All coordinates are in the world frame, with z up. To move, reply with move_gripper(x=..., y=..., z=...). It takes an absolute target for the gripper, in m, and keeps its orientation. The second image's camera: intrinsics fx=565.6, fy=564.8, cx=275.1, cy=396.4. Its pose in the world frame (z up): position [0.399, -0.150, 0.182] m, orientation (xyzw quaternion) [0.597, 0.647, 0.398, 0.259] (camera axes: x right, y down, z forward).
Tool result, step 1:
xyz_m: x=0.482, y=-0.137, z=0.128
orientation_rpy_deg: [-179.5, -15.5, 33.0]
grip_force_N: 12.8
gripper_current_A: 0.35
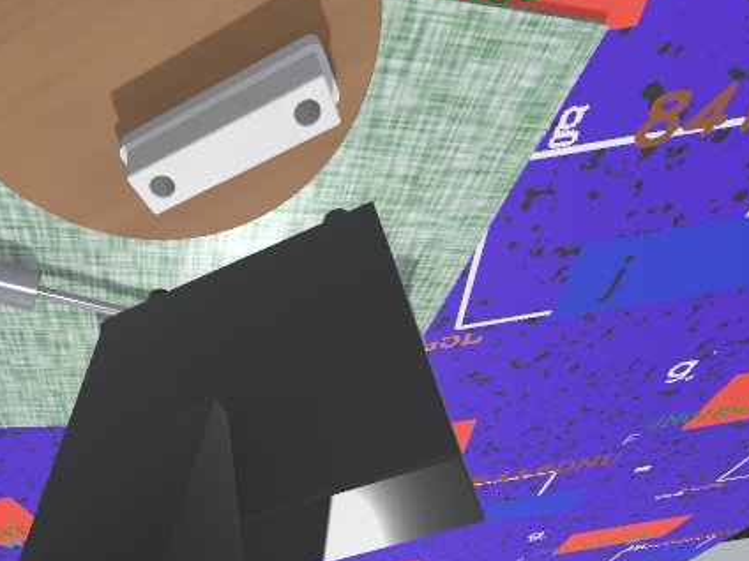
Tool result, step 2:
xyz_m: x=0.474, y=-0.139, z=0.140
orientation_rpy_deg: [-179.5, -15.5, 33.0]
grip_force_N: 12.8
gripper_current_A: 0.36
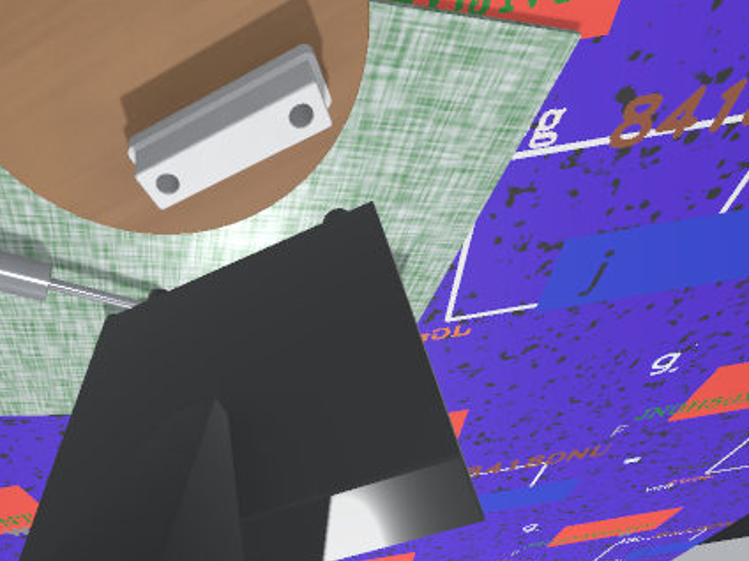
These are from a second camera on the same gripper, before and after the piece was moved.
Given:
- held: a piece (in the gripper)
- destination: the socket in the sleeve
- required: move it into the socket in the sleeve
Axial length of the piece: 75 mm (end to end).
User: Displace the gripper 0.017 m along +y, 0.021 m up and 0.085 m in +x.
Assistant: move_gripper(x=0.559, y=-0.122, z=0.161)
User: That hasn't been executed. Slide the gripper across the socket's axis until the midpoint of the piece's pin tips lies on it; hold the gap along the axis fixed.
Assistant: move_gripper(x=0.482, y=-0.136, z=0.140)
